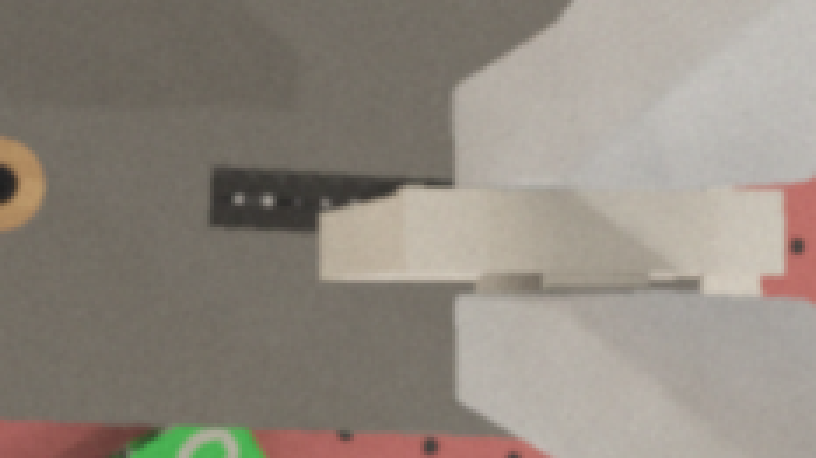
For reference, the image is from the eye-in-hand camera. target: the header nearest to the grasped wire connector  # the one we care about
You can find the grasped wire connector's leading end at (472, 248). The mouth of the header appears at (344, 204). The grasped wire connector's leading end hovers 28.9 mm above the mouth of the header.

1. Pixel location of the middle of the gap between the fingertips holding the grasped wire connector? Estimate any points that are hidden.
(566, 242)
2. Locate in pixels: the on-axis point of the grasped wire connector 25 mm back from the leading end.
(583, 233)
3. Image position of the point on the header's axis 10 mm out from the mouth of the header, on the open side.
(374, 202)
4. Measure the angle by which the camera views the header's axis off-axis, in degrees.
16°
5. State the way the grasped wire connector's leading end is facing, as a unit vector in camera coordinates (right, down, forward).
[-0.16, 0.05, 0.99]
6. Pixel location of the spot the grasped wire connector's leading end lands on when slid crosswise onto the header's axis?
(440, 198)
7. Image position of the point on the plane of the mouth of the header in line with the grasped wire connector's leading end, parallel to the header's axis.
(372, 247)
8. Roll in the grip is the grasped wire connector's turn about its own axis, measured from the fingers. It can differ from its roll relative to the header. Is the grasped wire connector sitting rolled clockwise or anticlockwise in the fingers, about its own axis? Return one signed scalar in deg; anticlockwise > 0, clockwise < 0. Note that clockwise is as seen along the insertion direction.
-1
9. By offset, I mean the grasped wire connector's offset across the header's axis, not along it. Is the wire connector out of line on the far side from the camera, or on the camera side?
On the far side from the camera, 2.8 mm.
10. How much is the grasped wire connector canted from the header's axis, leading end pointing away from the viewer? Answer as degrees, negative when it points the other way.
1
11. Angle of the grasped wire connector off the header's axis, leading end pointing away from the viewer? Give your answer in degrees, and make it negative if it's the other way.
1
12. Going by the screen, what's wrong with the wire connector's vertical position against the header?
It's low
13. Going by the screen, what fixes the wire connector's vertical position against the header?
Bring it higher
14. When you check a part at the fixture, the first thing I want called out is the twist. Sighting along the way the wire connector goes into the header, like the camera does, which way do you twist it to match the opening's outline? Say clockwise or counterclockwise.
clockwise
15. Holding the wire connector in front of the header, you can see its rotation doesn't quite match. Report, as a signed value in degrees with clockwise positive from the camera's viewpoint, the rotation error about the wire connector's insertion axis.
-3 degrees
